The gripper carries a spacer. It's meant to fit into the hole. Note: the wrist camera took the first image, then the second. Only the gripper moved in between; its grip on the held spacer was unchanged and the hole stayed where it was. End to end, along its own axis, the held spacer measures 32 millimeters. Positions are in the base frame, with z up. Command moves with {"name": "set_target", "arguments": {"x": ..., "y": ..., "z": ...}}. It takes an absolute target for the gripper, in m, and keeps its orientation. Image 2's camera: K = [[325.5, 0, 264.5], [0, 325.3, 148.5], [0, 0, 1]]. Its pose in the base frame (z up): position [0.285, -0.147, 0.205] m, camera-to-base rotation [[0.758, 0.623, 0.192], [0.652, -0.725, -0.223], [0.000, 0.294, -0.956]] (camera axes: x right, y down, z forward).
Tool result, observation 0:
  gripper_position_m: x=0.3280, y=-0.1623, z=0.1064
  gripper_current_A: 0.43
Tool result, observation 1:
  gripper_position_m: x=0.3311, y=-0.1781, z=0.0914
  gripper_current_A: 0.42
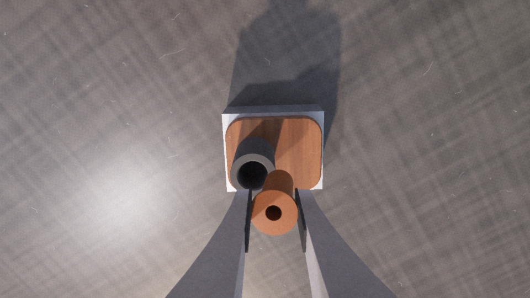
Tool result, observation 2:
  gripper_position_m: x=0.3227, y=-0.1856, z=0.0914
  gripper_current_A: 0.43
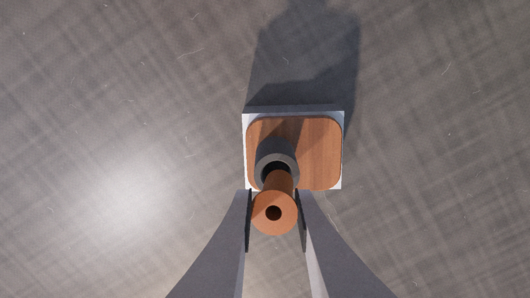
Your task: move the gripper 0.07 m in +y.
{"name": "set_target", "arguments": {"x": 0.3227, "y": -0.1156, "z": 0.0914}}
